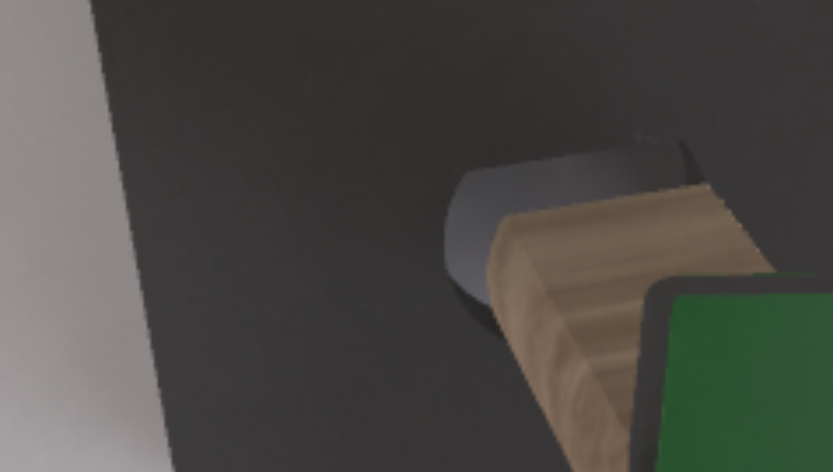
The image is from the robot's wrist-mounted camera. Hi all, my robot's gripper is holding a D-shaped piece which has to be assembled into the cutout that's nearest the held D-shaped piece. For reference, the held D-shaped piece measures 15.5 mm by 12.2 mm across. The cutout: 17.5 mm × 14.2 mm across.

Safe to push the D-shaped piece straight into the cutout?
No. Move the D-shaped piece 0.8 mm toward the bottom of the picture. Then push it straight in.
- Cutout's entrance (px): (580, 232)
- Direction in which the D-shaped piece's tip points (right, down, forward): [-0.36, -0.44, 0.82]
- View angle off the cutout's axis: 29°
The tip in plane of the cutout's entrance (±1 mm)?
No
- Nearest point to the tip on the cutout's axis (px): (607, 277)
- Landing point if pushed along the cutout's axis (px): (583, 219)
